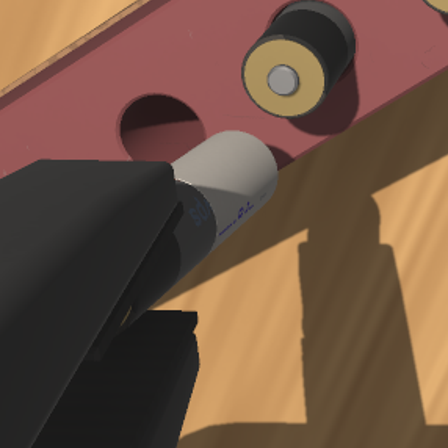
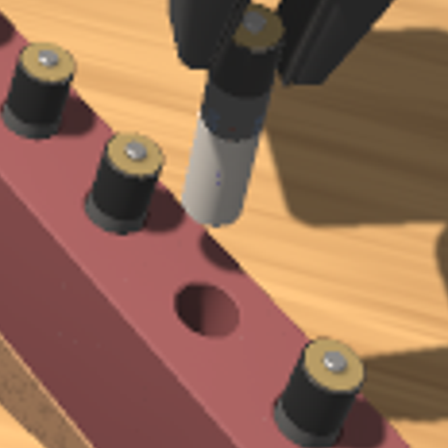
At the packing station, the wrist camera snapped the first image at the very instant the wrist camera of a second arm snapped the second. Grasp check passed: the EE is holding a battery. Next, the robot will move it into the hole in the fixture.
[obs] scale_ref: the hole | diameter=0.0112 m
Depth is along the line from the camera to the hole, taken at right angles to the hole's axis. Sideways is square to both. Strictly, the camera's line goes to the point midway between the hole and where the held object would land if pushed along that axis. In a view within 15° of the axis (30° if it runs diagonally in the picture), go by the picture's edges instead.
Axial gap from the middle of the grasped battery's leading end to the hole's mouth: 11.3 mm
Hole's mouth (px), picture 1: (161, 136)
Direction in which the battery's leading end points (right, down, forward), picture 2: [-0.07, 0.77, 0.63]
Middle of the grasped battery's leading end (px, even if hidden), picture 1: (237, 171)
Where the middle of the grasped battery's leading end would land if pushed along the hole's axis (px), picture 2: (195, 246)
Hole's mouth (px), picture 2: (208, 308)
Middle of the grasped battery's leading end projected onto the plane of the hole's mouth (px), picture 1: (260, 138)
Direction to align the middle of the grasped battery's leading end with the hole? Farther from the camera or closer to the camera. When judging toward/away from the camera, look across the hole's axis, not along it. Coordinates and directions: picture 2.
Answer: Closer
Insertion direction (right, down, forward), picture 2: [-0.19, 0.79, 0.58]
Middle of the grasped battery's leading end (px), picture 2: (212, 203)
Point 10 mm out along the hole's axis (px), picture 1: (135, 164)
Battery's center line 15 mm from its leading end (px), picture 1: (193, 205)
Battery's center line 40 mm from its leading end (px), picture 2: (248, 42)
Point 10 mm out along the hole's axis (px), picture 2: (223, 270)
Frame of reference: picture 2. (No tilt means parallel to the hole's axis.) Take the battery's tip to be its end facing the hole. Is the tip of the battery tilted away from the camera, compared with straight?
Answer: Yes
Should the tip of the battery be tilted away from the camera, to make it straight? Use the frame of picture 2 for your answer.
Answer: No
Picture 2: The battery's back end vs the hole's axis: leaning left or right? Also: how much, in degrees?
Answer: Left, 5 degrees
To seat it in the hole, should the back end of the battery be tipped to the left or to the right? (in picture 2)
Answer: right
